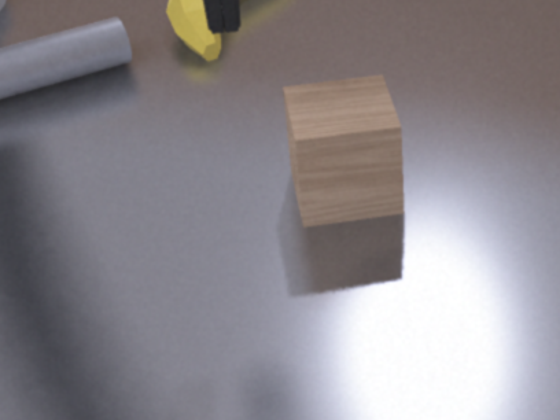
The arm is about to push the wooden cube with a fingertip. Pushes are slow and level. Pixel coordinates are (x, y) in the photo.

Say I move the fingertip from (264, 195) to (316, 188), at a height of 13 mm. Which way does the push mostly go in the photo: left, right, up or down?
right

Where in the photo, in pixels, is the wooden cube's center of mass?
(343, 149)

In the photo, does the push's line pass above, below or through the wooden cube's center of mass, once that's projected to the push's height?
Below it

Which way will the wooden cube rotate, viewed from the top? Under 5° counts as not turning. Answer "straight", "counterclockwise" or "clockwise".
counterclockwise
